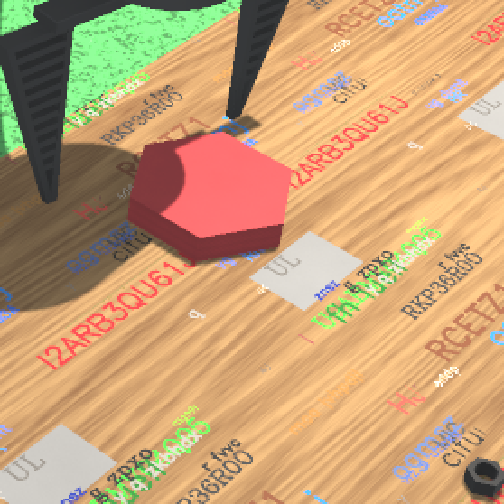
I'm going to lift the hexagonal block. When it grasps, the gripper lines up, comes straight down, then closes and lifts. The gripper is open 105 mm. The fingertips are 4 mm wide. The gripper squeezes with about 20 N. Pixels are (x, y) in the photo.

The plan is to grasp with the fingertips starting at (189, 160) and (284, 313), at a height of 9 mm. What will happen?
A finger hits the hexagonal block on the way in.
